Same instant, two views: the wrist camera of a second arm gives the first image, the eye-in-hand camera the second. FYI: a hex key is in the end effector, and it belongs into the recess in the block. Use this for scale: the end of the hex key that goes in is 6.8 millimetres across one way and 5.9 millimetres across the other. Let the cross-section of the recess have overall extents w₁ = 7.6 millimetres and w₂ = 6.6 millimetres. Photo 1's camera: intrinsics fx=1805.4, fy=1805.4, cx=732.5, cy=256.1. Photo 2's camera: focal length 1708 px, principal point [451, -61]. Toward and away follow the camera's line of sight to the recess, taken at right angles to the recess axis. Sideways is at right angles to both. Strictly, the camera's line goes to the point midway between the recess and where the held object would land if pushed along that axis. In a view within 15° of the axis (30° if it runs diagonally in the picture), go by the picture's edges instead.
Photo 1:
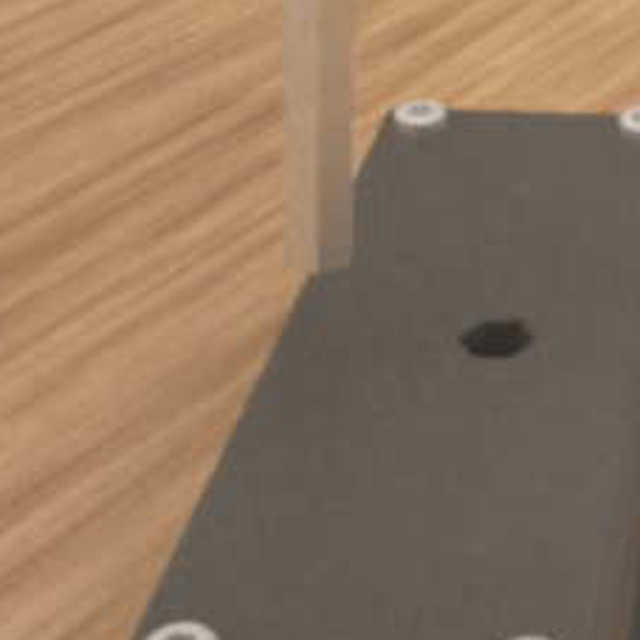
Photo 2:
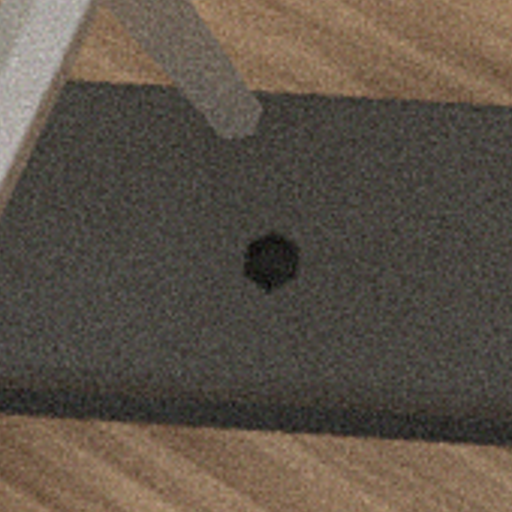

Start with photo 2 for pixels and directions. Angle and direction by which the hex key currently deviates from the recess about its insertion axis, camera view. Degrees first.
19.1° clockwise

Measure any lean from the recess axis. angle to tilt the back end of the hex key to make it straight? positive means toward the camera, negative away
-6.2°

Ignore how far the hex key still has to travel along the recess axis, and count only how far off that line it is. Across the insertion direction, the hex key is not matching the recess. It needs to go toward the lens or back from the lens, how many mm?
Toward the lens, 15.6 mm.

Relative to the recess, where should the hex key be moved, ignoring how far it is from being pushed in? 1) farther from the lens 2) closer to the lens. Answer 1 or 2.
2

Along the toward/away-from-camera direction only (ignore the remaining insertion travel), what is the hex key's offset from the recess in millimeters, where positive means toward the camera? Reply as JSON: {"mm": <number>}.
{"mm": -15.6}

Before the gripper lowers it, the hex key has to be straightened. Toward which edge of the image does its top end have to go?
Right

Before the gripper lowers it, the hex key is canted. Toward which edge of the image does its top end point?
Left

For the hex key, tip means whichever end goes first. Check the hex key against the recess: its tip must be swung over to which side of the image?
Left
